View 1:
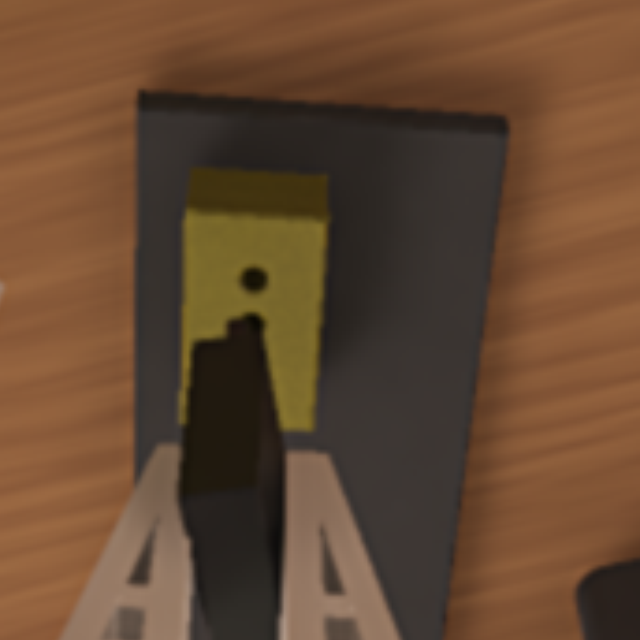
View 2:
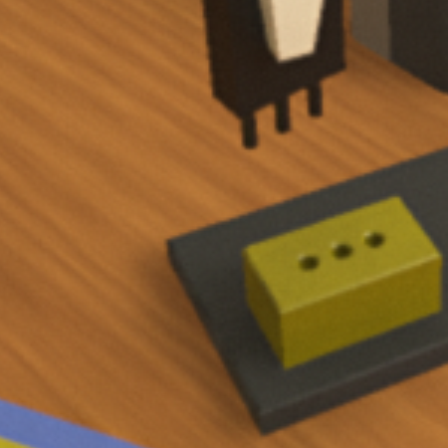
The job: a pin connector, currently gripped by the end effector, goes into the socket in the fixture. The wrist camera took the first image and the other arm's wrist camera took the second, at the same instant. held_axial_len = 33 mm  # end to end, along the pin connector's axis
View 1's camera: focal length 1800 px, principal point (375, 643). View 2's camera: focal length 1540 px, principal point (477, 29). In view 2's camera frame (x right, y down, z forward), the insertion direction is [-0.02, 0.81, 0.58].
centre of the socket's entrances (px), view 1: (251, 326)
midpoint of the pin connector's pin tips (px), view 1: (246, 378)
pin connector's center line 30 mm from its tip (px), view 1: (237, 565)
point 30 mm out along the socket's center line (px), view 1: (245, 477)
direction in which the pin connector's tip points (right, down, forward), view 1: [-0.04, -0.60, 0.80]
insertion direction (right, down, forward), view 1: [-0.04, -0.60, 0.80]
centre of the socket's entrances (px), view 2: (341, 250)
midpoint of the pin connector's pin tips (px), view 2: (283, 129)
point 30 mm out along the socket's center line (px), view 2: (333, 81)
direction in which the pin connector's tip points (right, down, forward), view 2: [-0.02, 0.81, 0.58]
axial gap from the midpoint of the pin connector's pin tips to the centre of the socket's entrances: 25 mm
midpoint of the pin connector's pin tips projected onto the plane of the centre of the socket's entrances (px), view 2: (293, 269)
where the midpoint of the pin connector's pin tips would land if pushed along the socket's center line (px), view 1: (251, 259)

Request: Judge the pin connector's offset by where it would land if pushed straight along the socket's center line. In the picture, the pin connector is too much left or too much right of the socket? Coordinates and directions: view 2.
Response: Too much left

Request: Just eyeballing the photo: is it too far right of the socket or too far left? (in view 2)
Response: It's too far left.

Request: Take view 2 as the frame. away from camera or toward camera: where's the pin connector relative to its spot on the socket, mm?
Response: toward camera, 3 mm

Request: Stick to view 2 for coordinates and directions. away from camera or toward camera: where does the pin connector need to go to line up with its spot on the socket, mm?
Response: away from camera, 3 mm

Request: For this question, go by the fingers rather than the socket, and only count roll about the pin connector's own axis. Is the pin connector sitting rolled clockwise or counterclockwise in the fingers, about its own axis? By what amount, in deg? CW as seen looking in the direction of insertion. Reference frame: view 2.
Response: counterclockwise, 12.2°

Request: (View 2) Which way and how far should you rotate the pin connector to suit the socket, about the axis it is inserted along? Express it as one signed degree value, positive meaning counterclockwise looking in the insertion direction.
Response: -12.2°

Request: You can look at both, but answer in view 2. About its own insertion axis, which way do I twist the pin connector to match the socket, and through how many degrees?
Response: Clockwise, through 12.2 degrees.

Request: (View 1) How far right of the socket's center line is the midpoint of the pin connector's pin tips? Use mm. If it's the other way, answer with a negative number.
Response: 0
